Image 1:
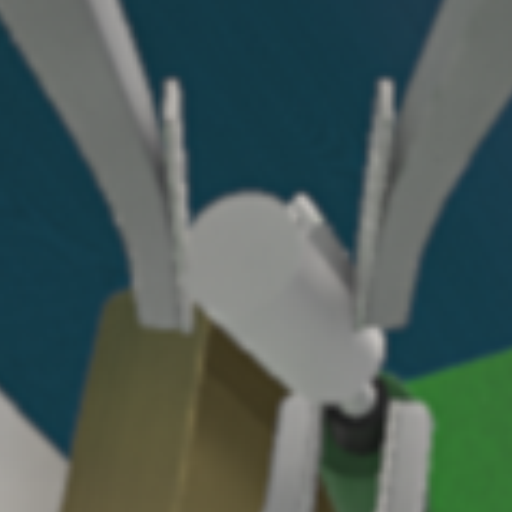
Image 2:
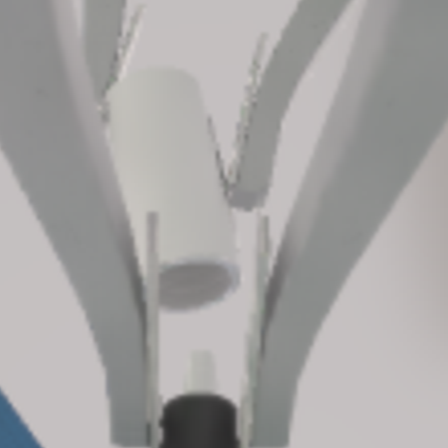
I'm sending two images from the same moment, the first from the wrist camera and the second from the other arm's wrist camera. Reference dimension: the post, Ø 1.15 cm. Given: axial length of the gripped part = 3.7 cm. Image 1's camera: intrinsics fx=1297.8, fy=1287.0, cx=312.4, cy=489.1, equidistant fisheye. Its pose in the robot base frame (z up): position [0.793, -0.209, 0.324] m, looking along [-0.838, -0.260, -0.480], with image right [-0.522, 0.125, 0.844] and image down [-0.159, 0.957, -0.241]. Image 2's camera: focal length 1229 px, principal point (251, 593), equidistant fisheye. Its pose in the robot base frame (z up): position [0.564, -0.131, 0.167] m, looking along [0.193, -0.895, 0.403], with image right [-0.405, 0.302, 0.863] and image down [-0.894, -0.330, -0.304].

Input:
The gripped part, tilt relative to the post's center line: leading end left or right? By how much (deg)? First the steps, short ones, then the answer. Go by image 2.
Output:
Leading end at (190, 286)
30 mm back along its center line: (159, 129)
If it were straight, that would be at (195, 132)
The difference has a component of 36.2 px left
At about 6.36 px/mm, that's 36.2 / 6.36 = 5.7 mm
Its rear end leans asin(5.7 / 30) = 11° that way, so its leading end points right
=> right, 11°
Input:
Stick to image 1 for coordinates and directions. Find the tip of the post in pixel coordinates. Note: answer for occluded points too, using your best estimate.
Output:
(351, 379)
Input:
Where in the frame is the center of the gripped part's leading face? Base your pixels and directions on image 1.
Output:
(330, 352)
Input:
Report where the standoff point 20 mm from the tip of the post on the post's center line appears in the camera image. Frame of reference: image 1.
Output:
(338, 331)
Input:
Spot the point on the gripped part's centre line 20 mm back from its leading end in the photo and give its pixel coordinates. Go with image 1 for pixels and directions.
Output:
(285, 303)
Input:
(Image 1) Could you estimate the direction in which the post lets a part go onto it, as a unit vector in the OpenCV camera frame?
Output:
[0.11, 0.25, 0.96]
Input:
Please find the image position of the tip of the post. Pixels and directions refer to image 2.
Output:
(201, 356)
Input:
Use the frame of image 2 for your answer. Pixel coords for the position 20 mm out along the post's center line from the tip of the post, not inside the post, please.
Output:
(204, 242)
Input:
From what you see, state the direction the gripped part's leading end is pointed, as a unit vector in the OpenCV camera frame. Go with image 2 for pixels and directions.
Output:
[0.19, 0.94, -0.30]
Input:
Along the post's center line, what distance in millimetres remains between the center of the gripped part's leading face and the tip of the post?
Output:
11.8 mm
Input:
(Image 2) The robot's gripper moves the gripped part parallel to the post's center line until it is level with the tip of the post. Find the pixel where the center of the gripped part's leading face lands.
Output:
(187, 354)
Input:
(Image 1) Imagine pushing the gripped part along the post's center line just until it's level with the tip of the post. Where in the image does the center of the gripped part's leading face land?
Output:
(338, 379)
